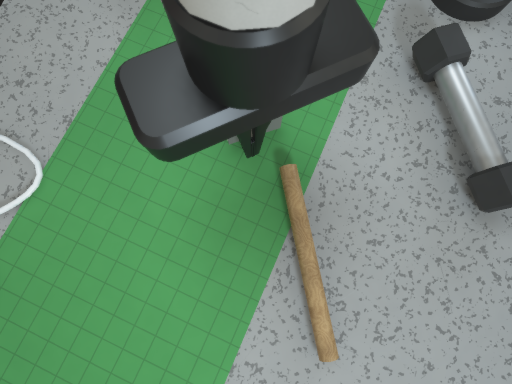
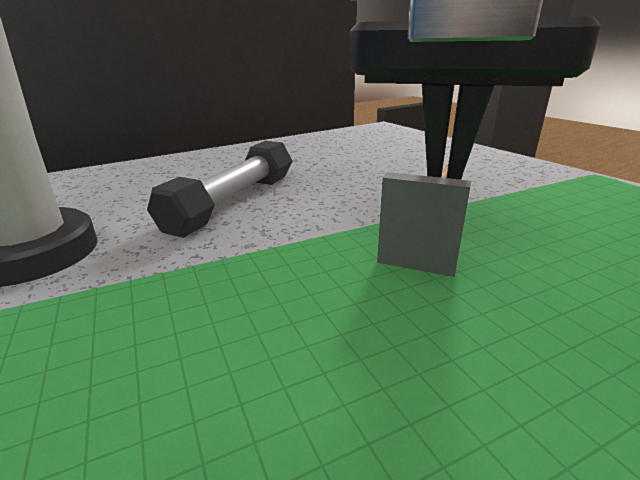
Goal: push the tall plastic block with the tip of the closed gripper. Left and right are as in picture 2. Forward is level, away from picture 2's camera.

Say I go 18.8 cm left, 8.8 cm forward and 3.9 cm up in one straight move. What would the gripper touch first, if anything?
Nothing
